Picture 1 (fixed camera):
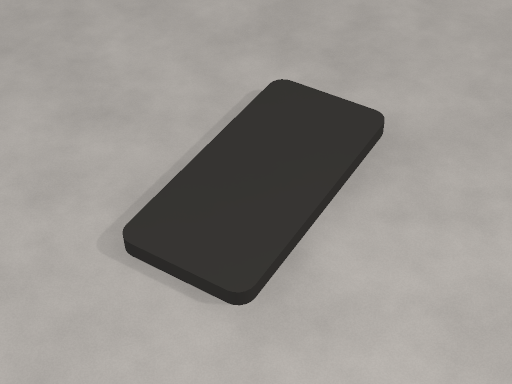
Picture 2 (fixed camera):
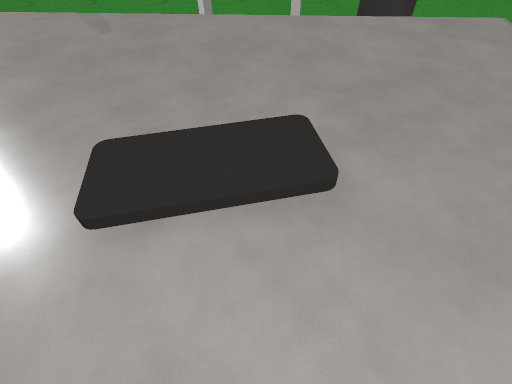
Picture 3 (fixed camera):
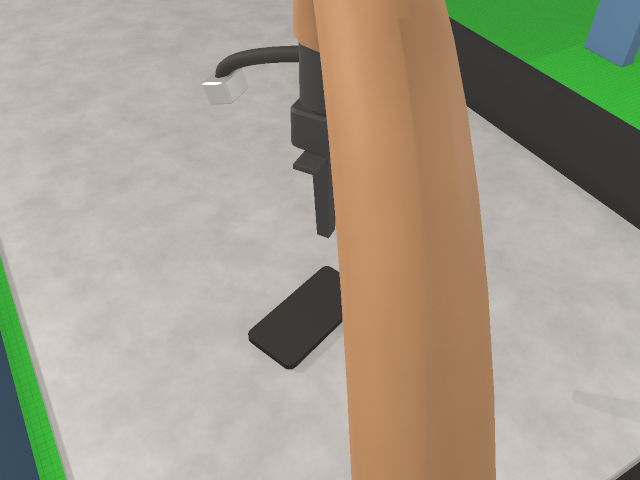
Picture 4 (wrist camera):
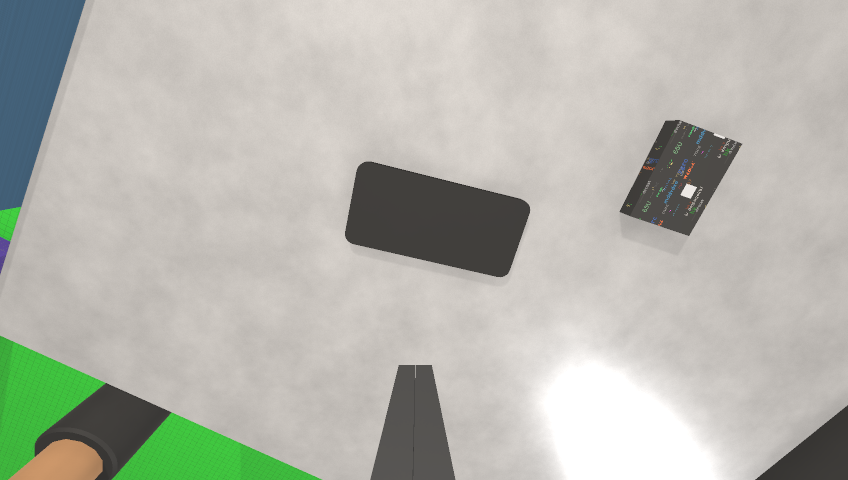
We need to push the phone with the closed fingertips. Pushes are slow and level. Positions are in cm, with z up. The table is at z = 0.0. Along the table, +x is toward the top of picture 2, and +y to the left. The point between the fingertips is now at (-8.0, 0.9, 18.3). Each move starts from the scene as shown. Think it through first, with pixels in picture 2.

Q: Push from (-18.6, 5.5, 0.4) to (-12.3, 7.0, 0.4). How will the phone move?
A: Center of mass: (209, 163)
Path: (115, 254) to (123, 174)
Looking along the push, its line passes 5.8 cm left of the center of mass.
Pushing on the left turns it clockwise.
Answer: It slides, and turns clockwise by about 25° (seen from above).

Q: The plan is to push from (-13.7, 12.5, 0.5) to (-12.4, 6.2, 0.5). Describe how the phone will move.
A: Center of mass: (209, 163)
Path: (32, 189) to (134, 174)
The line of the push goes through the center of mass.
That leaves almost no lever to turn it.
Answer: It slides along with almost no turn.
